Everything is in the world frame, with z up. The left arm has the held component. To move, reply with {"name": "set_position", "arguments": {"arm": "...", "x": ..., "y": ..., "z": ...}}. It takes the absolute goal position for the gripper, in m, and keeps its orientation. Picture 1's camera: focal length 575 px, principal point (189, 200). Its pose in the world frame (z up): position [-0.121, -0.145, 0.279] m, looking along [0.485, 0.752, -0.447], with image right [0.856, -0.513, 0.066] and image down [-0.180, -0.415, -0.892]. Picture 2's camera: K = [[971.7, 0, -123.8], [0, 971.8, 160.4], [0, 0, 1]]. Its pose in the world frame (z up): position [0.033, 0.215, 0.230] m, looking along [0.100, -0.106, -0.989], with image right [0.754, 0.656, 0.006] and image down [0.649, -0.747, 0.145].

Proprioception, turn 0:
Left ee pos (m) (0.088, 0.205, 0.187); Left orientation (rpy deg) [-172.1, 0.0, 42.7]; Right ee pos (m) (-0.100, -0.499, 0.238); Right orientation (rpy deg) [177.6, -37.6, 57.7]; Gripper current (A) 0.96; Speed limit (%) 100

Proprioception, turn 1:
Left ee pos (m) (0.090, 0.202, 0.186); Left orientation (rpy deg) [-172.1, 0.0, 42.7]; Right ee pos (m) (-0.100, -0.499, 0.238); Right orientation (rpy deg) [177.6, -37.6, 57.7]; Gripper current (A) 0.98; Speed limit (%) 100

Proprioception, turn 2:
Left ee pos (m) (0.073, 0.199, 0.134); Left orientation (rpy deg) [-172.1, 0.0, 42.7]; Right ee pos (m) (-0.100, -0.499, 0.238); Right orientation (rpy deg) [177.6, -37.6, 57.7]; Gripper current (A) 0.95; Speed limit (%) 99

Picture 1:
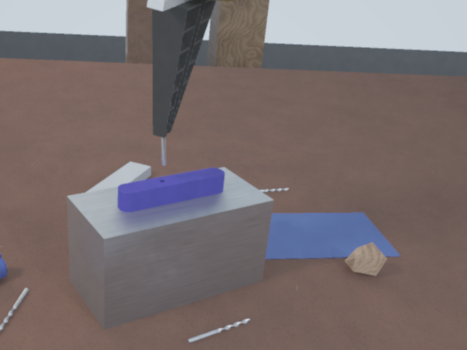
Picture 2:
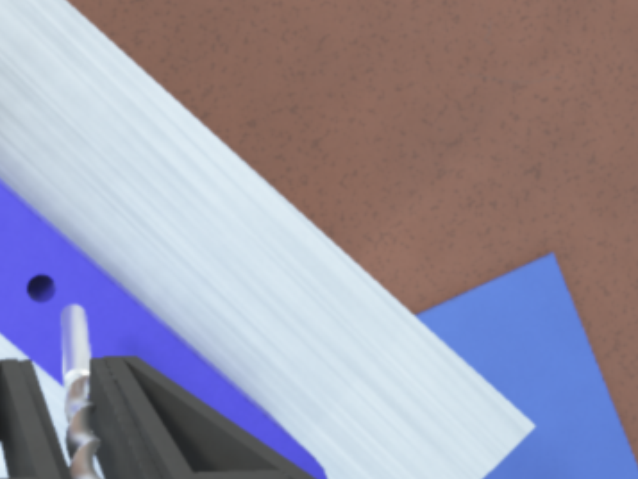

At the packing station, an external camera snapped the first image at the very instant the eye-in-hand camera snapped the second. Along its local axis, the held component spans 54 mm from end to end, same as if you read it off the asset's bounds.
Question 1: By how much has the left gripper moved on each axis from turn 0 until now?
(-0.015, -0.006, -0.053)

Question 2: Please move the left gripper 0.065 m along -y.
{"name": "set_position", "arguments": {"arm": "left", "x": 0.073, "y": 0.134, "z": 0.134}}
